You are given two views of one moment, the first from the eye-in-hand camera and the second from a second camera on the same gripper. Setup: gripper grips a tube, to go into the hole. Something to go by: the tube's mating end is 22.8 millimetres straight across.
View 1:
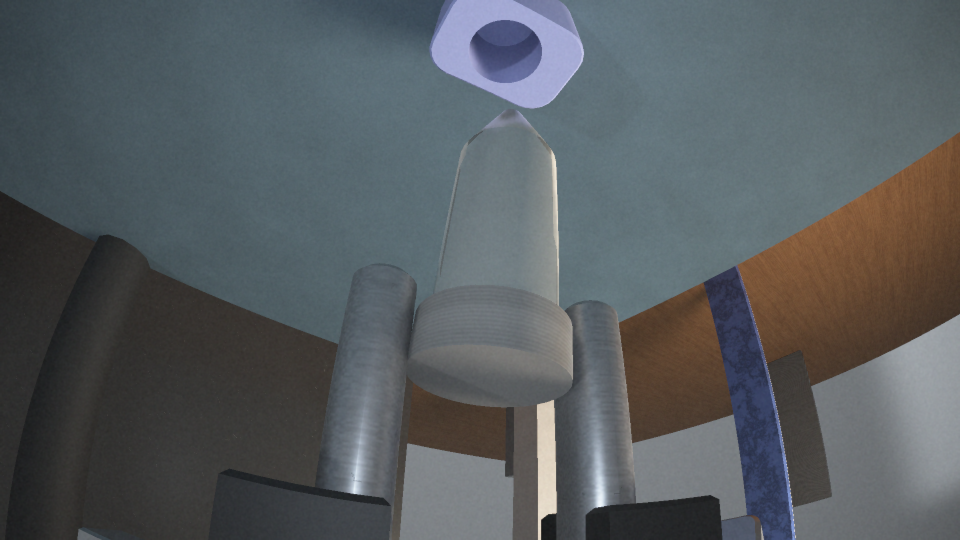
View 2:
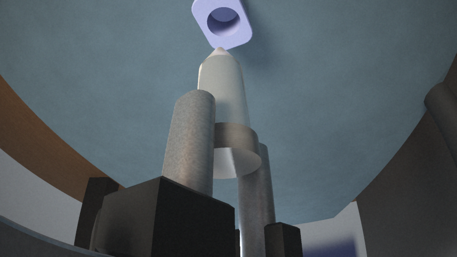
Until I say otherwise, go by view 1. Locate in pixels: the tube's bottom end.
[511, 117]

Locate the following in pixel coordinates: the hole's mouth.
[505, 52]

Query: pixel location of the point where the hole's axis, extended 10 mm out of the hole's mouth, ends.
[505, 65]

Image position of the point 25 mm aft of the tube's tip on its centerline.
[506, 178]

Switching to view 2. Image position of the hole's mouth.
[223, 22]

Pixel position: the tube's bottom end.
[219, 50]

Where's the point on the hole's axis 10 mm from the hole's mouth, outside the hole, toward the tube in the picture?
[223, 27]

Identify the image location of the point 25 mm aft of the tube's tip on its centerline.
[220, 77]

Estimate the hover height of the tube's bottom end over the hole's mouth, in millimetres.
43.4 mm

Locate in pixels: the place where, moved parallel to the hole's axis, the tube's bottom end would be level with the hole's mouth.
[221, 23]

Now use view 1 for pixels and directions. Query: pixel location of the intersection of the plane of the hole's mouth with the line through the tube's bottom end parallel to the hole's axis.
[508, 48]

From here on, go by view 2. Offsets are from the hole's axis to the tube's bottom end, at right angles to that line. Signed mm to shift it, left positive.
-1.9 mm

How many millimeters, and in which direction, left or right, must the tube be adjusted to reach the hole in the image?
1.9 mm, right

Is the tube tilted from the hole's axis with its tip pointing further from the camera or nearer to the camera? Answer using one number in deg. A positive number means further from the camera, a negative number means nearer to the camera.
-3

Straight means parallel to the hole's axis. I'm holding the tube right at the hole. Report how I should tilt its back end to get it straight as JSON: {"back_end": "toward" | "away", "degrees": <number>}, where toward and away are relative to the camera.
{"back_end": "toward", "degrees": 3}

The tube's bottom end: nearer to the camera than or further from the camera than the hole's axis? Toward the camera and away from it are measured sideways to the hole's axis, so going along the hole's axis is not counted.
further

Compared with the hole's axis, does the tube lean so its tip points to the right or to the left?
left

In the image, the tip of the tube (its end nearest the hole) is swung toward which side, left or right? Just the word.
left

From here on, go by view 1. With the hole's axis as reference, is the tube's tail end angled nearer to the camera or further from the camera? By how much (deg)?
nearer, 1 degree

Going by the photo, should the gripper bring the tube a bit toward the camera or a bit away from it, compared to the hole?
A bit away from the camera, 1.7 mm.

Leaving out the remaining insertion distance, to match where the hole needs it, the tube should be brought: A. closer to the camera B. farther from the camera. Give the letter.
B
